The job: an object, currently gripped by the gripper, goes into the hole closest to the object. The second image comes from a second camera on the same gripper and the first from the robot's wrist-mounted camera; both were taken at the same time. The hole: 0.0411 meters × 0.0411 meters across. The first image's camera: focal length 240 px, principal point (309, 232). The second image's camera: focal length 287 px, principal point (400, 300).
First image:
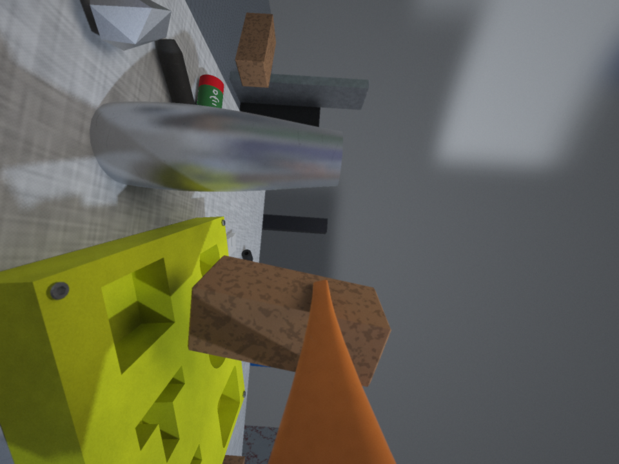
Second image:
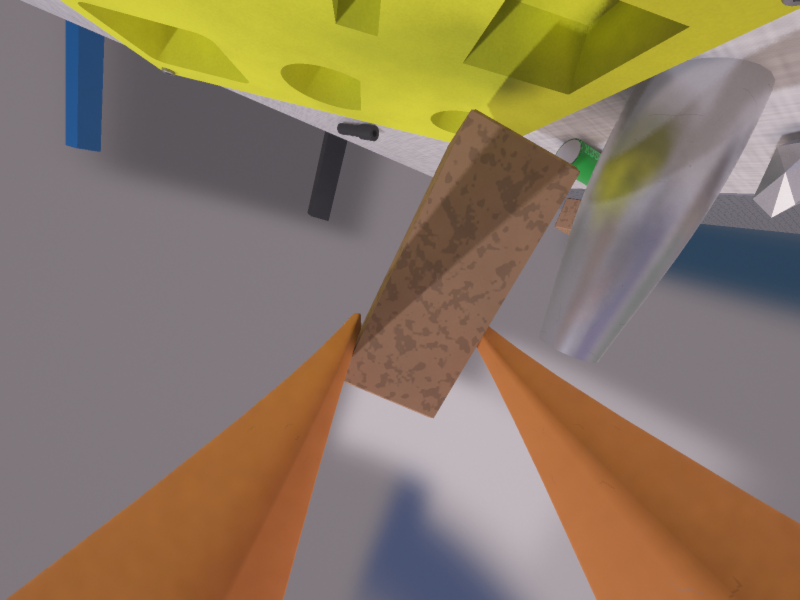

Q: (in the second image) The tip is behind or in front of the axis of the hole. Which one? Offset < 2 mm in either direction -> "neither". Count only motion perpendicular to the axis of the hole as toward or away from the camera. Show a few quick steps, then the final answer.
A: The second image: tip at (505, 153), hole at (554, 48)
The first image: tip at (205, 297), hole at (145, 308)
Let g be the gap along the axis, d the offset away from the second image's camera, and s the offset to the right in the second image
s ≈ -5.8 mm
In the second image it looks 27.4 mm out along the axis: 0.89 g + 0.45 d + 0.01 s = 27.4
In the first image it looks -4.4 mm across the axis (down is positive): -0.79 d - 0.61 s = -4.4
Solving: g = 25.8 mm, d = 10.0 mm
So: Behind
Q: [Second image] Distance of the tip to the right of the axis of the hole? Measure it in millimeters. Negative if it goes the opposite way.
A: -5.8
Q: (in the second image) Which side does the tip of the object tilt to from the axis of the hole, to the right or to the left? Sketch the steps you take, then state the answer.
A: Tip at (505, 153)
50 mm back along its center line: (438, 281)
If it were straight, that would be at (469, 291)
The difference has a component of 31.7 px to the left
At about 2.6 px/mm, that's 31.7 / 2.6 = 12.2 mm
Its tail end leans asin(12.2 / 50) = 14° that way, so its tip points to the right
So: Right
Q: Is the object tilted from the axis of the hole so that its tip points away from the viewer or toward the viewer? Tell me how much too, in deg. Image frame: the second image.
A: Away, 6 degrees
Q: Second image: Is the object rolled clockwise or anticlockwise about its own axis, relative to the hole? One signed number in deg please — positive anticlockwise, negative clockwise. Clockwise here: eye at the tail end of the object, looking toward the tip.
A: 7
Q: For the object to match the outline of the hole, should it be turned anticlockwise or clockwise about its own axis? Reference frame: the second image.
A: Clockwise
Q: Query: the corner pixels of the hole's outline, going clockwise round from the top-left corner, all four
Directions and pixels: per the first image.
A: (101, 287), (163, 257), (175, 322), (121, 375)
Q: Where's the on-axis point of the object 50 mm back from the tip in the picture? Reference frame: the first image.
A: (294, 316)
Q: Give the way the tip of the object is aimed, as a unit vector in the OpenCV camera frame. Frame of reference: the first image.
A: [-0.98, -0.22, -0.02]
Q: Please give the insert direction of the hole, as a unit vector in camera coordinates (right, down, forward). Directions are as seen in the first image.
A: [-1.00, 0.05, 0.03]
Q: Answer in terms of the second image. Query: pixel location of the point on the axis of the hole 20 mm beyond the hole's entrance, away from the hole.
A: (532, 126)
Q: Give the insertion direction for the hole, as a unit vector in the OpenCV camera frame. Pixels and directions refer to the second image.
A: [0.18, -0.94, -0.27]
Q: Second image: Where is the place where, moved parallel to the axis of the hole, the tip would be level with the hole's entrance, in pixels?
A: (528, 66)
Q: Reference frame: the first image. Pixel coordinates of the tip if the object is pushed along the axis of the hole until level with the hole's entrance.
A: (160, 299)
